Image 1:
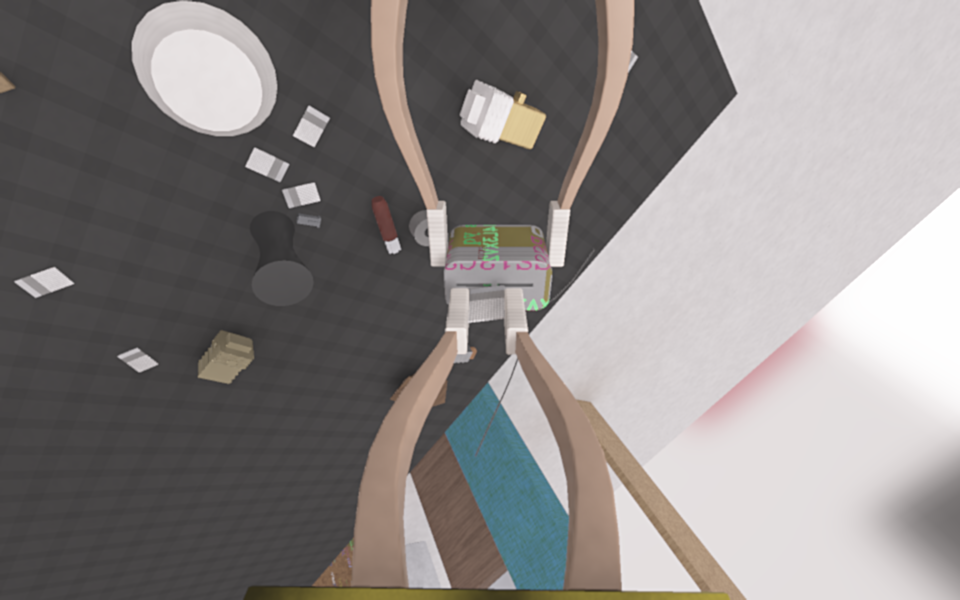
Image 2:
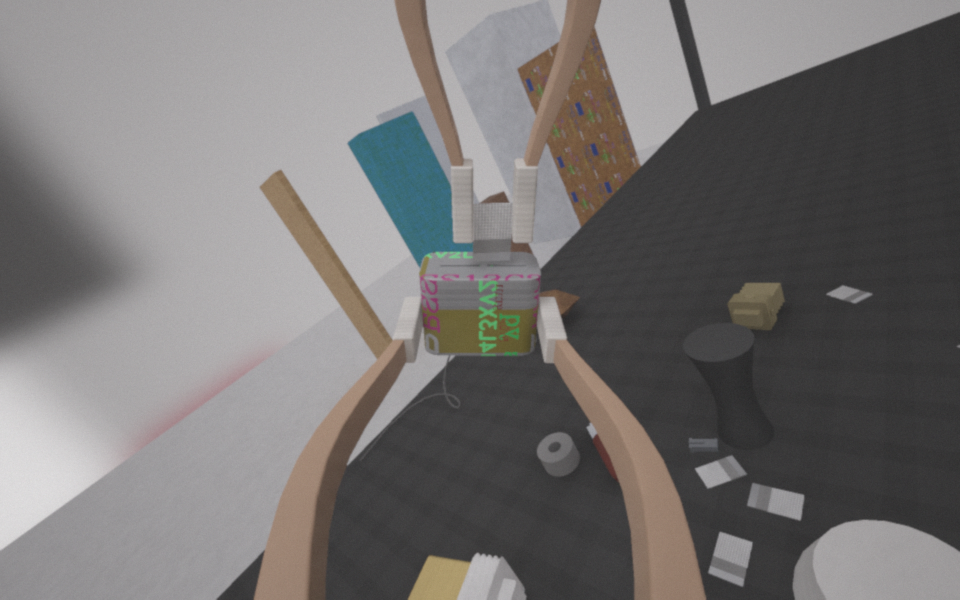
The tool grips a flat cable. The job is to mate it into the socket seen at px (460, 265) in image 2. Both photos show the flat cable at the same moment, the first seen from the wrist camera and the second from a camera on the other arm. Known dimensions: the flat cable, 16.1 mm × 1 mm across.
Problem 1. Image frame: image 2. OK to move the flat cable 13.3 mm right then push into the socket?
No. That move goes the wrong way. Roll the flat cable 9 deg clockwise, as seen from its back end. Shift the flat cable 13.3 mm left. Then slide it straight in.
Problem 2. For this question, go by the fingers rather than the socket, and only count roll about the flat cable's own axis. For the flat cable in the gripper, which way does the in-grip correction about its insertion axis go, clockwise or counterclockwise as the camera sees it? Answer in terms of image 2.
clockwise
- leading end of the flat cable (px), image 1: (487, 288)
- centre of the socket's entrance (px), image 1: (515, 285)
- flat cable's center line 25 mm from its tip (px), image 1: (486, 319)
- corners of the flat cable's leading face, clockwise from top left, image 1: (470, 289), (504, 285), (504, 287), (471, 291)
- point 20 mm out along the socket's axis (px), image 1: (517, 311)
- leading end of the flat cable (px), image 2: (491, 260)
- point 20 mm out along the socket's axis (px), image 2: (459, 220)
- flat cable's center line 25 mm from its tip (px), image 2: (493, 203)
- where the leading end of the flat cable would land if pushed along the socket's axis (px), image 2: (491, 265)
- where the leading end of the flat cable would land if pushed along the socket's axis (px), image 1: (487, 285)
